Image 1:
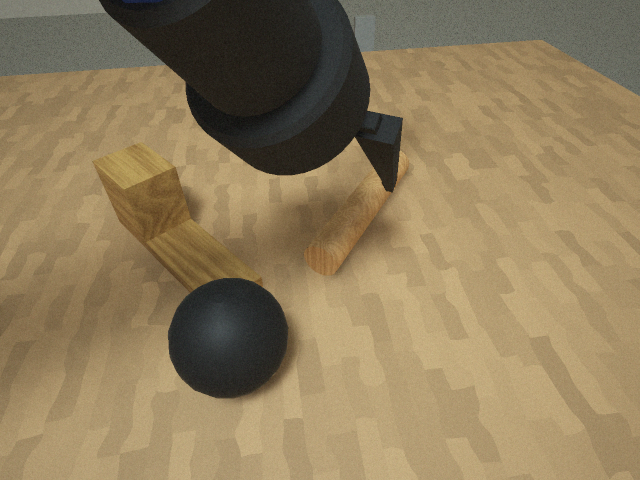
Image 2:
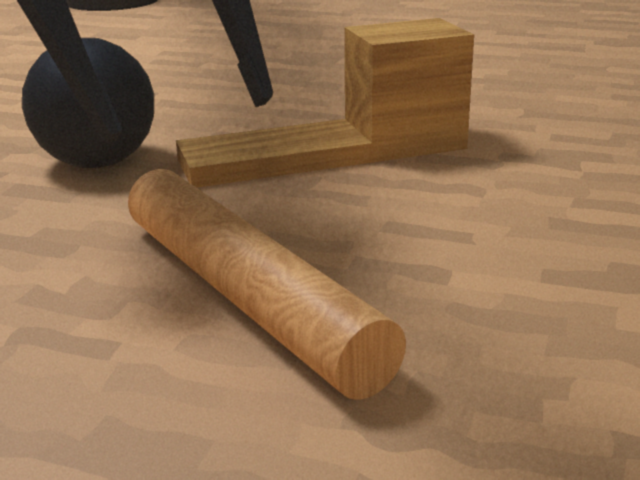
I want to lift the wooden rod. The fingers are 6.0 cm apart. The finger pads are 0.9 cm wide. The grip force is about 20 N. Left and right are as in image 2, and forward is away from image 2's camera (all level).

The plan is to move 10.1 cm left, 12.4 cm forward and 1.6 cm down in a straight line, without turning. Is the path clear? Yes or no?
No
